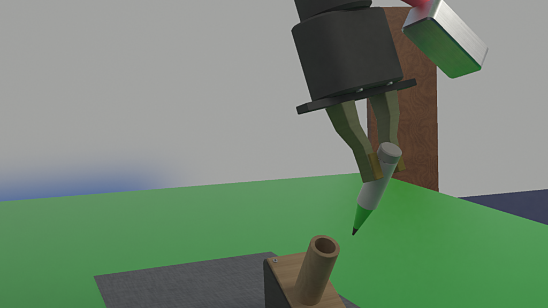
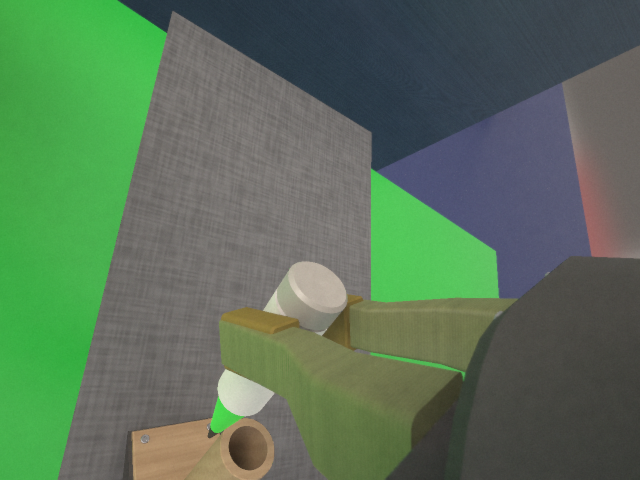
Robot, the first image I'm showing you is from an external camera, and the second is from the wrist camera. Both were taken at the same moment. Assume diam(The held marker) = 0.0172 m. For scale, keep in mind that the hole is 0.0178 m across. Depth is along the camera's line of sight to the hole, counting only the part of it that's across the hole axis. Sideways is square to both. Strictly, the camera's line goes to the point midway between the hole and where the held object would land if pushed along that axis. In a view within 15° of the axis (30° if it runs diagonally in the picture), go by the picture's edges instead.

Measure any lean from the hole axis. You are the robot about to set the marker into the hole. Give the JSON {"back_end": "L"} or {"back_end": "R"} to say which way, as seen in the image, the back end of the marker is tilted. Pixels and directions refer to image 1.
{"back_end": "R"}
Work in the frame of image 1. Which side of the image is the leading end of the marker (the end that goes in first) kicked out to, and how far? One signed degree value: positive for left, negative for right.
2°
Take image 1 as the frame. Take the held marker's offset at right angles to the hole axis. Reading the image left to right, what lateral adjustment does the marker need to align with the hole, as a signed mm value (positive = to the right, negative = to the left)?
-17.7 mm
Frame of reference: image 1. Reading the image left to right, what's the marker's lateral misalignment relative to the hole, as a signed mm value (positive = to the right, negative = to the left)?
+17.7 mm
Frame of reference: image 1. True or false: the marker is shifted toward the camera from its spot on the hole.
False
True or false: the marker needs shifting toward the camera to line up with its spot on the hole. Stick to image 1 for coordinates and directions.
True
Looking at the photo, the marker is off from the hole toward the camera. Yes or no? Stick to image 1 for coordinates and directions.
No
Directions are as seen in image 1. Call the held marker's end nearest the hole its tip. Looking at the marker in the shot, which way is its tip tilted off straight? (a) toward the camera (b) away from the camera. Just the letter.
a
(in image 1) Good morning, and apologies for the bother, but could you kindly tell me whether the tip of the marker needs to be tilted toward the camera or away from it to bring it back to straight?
Away
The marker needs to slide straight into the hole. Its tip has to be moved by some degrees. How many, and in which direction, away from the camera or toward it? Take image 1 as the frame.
3 degrees, away from the camera.
